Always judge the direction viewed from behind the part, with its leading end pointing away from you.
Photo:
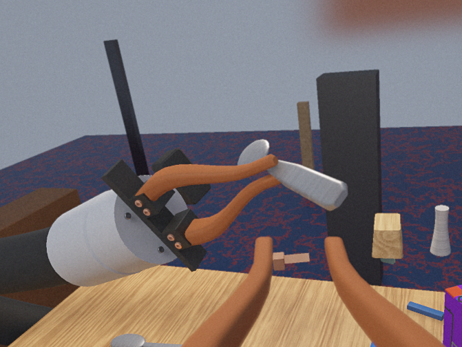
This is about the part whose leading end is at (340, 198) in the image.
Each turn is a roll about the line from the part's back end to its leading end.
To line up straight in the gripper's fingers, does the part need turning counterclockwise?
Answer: Yes
